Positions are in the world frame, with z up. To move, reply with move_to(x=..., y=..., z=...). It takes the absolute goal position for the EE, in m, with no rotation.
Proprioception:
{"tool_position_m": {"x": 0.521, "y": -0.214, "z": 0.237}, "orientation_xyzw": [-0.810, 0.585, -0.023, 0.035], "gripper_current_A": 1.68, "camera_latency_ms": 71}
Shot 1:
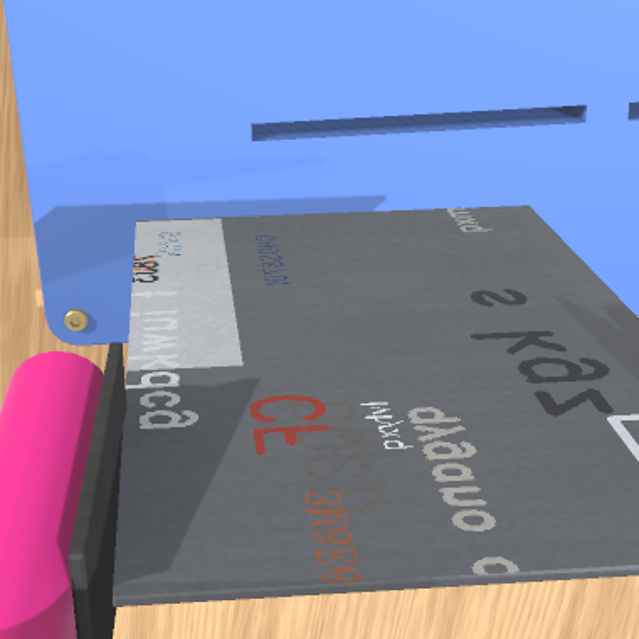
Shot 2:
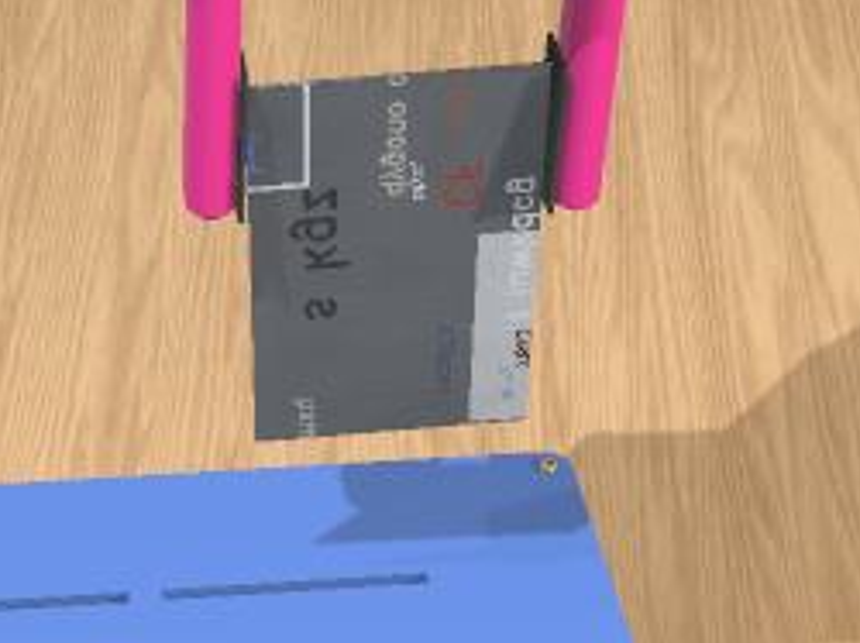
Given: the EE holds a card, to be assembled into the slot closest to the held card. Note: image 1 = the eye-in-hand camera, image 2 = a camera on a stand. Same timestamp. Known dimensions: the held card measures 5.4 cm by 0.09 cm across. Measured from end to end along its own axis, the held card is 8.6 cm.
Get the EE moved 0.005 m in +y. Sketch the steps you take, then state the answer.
Now at {"x": 0.521, "y": -0.214, "z": 0.237}
Move by {"x": 0.000, "y": 0.005, "z": 0.000}
x: 0.521 + 0.000 = 0.521
y: -0.214 + 0.005 = -0.209
z: 0.237 + 0.000 = 0.237
So: move_to(x=0.521, y=-0.209, z=0.237)
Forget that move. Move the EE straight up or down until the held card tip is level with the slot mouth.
move_to(x=0.521, y=-0.214, z=0.196)
